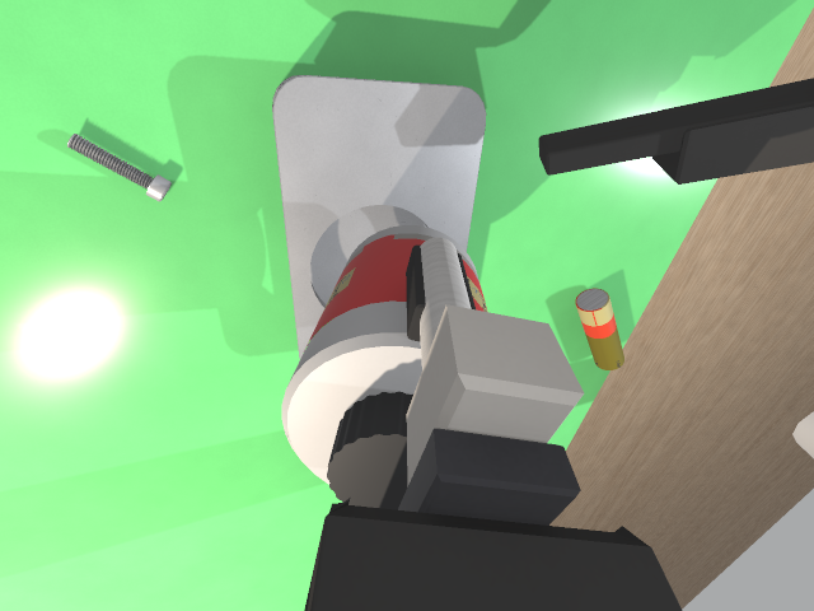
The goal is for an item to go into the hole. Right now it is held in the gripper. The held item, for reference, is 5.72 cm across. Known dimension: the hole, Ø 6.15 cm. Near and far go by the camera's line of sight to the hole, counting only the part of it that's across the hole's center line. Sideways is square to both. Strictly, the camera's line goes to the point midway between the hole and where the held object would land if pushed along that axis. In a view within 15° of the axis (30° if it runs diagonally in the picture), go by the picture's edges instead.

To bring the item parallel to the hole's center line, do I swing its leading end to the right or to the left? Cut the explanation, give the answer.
Left
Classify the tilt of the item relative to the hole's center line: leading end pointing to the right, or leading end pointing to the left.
Right
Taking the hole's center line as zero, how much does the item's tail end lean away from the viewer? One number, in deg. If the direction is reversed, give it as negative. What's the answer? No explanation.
-12
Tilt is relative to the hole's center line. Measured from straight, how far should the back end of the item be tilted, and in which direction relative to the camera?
12°, away from the camera
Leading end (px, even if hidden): (410, 289)
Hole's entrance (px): (377, 270)
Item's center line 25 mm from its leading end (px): (407, 320)
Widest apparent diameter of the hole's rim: 132 px
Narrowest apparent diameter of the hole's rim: 116 px
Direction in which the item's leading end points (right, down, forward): [0.05, -0.49, 0.87]
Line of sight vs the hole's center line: 29°
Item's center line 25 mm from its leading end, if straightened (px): (430, 321)
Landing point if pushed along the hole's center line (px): (395, 266)
